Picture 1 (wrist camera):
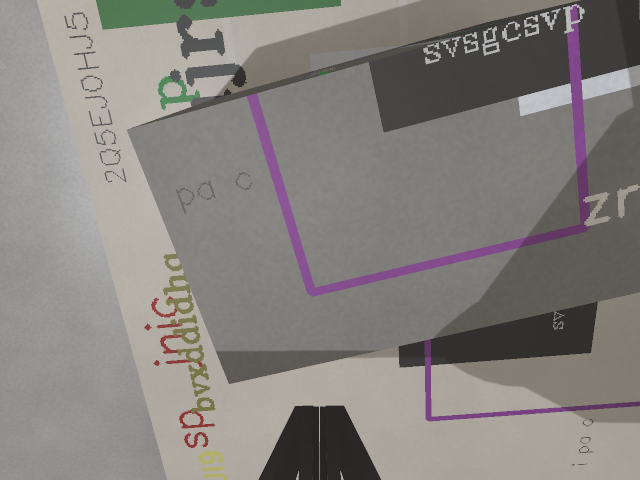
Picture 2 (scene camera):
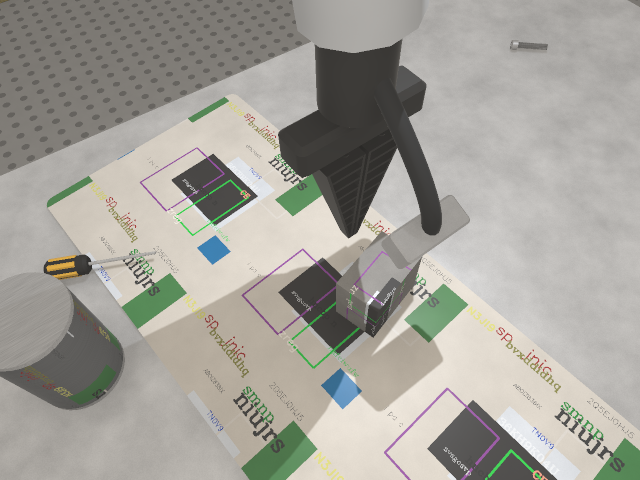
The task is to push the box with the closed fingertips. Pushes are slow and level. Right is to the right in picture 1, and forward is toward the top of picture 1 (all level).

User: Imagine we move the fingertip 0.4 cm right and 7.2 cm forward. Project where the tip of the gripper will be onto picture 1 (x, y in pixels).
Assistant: (341, 98)

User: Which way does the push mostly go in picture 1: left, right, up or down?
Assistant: up

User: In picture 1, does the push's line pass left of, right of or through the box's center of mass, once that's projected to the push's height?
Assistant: Left of it

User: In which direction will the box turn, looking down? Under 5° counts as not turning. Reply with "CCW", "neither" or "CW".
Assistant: CW

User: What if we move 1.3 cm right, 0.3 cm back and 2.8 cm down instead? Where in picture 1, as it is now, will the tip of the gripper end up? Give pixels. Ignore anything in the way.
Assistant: (366, 365)

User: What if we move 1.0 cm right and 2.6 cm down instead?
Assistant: (356, 360)
